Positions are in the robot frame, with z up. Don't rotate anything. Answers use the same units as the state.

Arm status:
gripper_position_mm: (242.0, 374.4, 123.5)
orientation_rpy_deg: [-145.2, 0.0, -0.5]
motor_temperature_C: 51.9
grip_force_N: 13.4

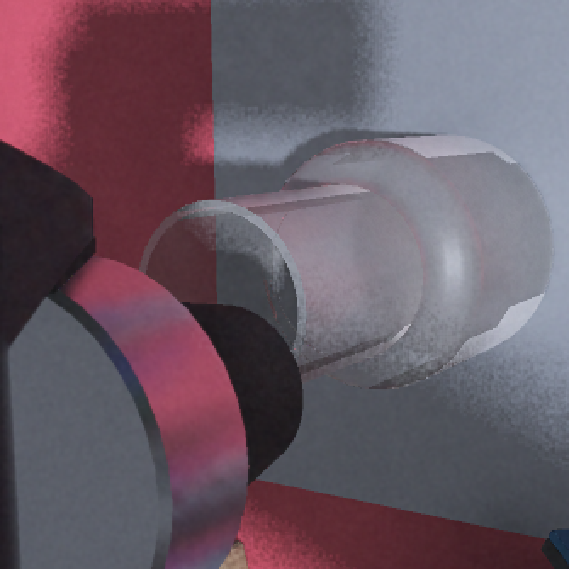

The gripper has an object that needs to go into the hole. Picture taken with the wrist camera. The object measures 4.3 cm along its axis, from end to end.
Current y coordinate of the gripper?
374.4
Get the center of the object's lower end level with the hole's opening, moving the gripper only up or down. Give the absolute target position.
(242.0, 374.4, 99.4)
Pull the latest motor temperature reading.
51.9 C
